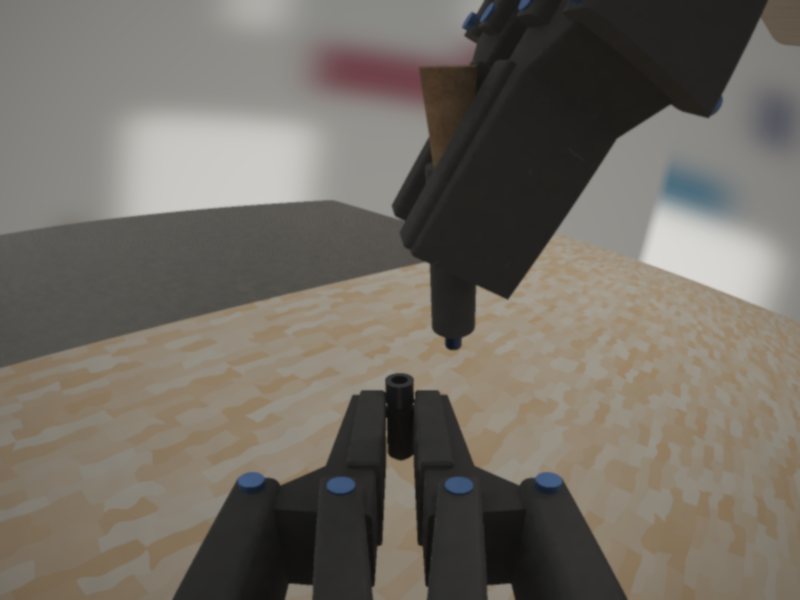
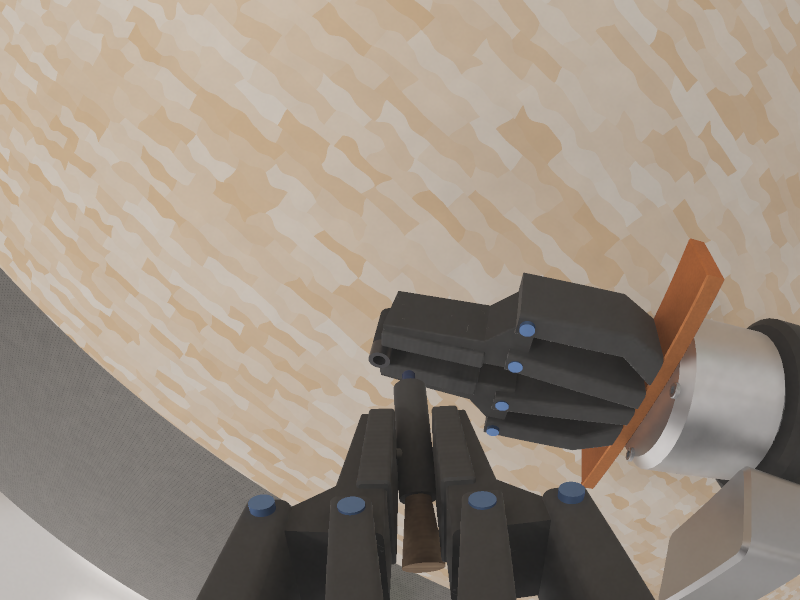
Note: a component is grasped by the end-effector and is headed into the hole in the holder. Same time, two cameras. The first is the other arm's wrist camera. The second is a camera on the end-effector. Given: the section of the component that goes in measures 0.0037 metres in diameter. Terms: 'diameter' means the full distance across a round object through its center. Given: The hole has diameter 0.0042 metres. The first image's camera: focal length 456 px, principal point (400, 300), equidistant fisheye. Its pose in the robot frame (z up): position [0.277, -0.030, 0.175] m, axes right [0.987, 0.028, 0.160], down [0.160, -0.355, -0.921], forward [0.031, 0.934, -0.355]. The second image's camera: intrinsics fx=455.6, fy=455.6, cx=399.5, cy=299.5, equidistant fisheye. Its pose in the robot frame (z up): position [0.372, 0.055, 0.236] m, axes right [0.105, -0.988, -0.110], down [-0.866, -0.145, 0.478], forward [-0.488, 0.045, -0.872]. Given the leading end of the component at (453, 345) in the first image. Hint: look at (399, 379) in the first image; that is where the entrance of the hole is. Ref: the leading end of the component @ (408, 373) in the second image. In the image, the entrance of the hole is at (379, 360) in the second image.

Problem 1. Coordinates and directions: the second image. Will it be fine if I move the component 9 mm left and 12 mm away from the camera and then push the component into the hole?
Not yet. Swing the component's rear end 12° left, pivoting on its leading end. Then make that move, and slide it straight in.
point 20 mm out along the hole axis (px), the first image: (398, 302)
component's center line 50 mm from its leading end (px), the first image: (449, 95)
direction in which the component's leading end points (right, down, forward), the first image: [0.06, 0.85, 0.52]
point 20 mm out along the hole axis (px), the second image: (367, 409)
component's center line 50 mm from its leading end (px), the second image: (422, 547)
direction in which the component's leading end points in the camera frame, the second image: [-0.05, -0.67, 0.74]
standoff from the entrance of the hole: 14 mm
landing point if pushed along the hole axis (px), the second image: (414, 339)
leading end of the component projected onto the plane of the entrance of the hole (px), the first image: (451, 402)
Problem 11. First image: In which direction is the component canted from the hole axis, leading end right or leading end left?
right
